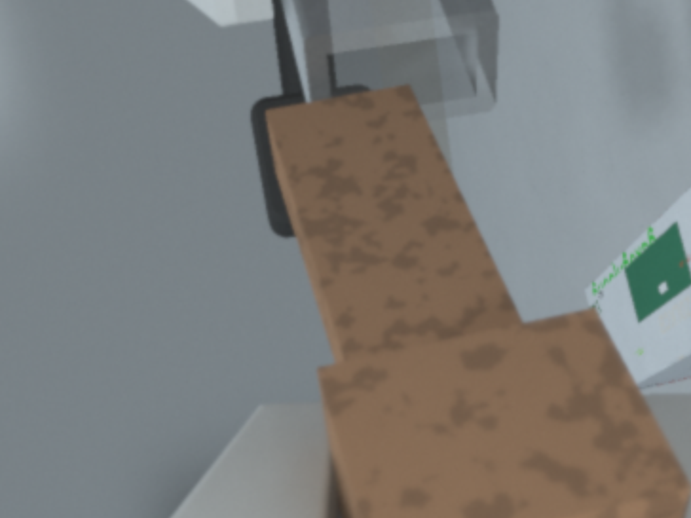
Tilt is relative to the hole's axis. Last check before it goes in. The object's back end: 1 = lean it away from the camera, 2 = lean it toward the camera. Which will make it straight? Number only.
1

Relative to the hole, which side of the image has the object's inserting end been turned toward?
Left

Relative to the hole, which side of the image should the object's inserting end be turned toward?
Right

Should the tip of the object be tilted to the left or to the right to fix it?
The tip should be tilted to the right.

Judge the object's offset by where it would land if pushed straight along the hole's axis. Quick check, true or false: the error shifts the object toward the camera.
False

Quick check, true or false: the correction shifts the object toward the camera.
True

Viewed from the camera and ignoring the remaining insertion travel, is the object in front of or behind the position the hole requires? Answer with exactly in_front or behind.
behind

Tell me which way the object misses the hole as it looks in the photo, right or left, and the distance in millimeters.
Left, 9 millimeters
